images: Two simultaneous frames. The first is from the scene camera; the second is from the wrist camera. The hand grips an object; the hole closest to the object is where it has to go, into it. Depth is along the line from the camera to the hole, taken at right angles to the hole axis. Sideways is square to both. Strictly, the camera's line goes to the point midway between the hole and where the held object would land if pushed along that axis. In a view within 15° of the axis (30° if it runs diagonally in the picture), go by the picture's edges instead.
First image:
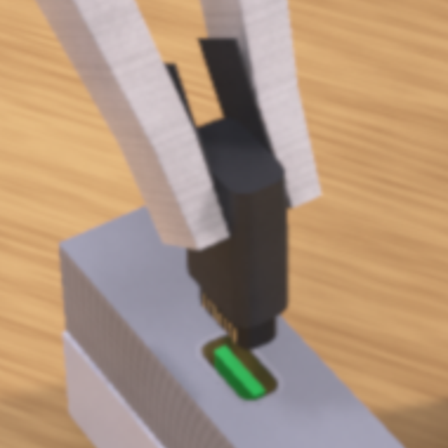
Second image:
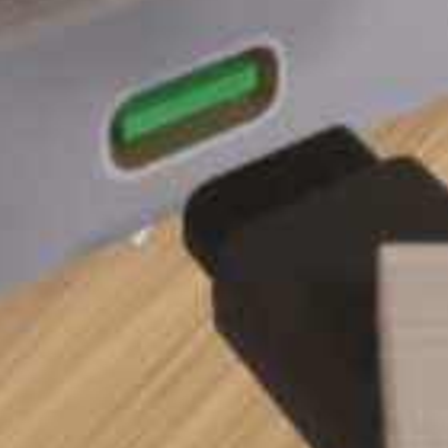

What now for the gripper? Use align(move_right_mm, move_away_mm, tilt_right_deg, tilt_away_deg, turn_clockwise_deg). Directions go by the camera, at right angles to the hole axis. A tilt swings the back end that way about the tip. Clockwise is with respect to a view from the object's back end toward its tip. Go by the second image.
align(0.1, 0.1, 0, 0, 0)
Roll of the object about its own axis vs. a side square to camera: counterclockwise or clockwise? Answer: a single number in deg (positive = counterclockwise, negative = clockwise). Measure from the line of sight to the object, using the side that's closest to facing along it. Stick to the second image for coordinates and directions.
-31
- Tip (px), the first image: [238, 318]
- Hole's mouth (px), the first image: [239, 367]
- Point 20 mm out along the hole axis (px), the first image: [237, 289]
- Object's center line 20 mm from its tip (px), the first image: [236, 236]
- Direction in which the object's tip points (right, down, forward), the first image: [-0.01, 0.78, 0.62]
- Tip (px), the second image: [269, 188]
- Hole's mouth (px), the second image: [195, 107]
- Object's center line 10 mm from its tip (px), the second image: [334, 259]
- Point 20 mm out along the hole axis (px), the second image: [318, 239]
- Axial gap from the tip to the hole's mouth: 12.6 mm
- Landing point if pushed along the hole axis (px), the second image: [195, 107]
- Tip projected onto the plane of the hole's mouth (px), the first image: [239, 367]
